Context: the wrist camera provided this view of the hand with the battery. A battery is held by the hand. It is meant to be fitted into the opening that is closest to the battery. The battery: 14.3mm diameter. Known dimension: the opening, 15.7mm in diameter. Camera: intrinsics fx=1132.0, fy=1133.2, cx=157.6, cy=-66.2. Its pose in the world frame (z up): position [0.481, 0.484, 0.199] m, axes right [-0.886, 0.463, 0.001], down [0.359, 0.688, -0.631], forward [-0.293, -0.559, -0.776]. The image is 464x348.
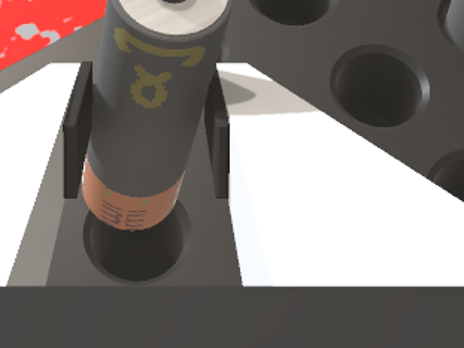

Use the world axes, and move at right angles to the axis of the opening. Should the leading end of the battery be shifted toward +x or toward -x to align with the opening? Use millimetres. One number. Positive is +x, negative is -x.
-2.2

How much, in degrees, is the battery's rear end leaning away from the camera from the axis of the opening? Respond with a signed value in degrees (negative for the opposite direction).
-1

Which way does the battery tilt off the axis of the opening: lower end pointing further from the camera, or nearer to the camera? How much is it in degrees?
Further, 1°

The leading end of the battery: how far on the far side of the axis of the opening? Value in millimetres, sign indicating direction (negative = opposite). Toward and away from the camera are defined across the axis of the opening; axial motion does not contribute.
-3.4

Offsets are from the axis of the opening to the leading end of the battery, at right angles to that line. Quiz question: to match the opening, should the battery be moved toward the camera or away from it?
Away from it

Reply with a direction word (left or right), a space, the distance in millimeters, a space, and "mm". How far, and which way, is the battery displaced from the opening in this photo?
left 0.9 mm

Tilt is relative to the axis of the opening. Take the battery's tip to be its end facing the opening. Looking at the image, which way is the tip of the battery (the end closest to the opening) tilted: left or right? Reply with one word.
left

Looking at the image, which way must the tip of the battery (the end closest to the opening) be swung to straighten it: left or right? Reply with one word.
right

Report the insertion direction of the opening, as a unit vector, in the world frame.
[0.00, 0.00, -1.00]

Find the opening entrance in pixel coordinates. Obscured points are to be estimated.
(137,232)

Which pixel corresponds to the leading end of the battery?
(130,185)

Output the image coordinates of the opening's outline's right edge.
(184,230)

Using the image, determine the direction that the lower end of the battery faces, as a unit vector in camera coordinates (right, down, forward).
[-0.11, 0.62, 0.77]

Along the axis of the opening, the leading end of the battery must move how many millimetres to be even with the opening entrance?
23.8 mm

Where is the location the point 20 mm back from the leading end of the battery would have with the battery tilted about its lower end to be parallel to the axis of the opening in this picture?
(127,117)

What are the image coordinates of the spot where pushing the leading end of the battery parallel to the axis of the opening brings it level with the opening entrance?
(132,252)
